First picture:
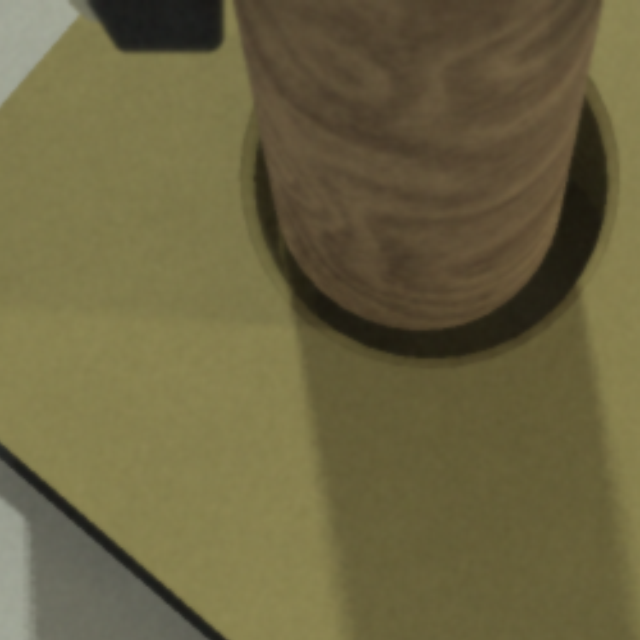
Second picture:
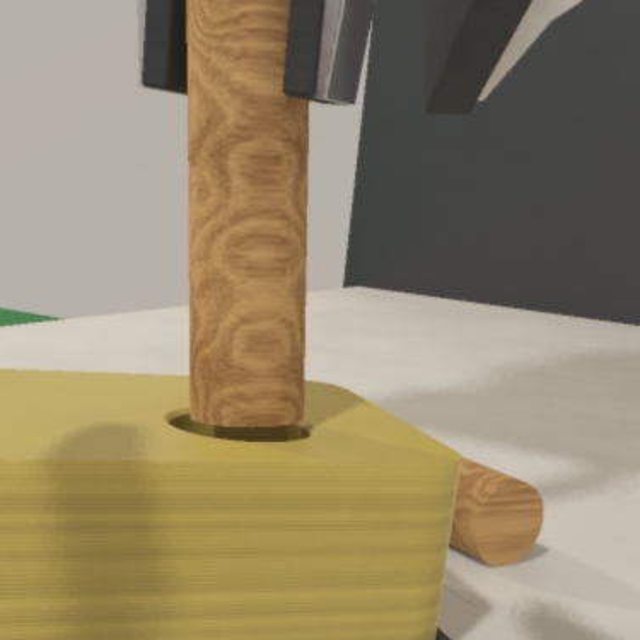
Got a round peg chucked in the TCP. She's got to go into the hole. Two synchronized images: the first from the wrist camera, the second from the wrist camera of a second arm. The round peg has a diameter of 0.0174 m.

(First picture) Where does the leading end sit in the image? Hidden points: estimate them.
(417, 186)

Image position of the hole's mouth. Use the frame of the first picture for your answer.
(429, 178)

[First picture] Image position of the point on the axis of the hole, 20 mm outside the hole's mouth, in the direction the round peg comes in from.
(395, 73)

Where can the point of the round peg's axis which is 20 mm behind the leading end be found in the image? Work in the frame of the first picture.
(417, 81)

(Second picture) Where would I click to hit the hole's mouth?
(240, 423)

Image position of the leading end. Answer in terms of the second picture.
(247, 417)

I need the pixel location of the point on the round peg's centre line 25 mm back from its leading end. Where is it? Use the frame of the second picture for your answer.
(247, 250)

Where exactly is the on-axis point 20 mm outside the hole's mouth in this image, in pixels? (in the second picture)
(251, 291)

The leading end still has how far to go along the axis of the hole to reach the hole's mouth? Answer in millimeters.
1.0 mm

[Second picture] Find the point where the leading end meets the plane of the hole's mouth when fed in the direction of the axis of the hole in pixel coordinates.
(246, 423)

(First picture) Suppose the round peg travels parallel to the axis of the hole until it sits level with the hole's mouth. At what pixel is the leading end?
(419, 190)

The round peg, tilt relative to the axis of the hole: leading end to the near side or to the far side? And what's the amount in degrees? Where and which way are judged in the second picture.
Near side, 2.8°

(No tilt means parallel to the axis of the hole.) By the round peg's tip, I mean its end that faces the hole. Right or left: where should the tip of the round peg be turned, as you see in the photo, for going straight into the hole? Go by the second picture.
left

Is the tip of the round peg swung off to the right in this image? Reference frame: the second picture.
Yes.

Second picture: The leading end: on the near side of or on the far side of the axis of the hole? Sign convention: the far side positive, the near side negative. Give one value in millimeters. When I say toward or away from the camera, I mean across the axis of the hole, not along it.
0.3

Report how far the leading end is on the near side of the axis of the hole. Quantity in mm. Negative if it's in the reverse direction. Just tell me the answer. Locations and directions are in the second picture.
-0.3

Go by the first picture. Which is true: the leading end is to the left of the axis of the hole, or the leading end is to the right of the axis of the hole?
Left
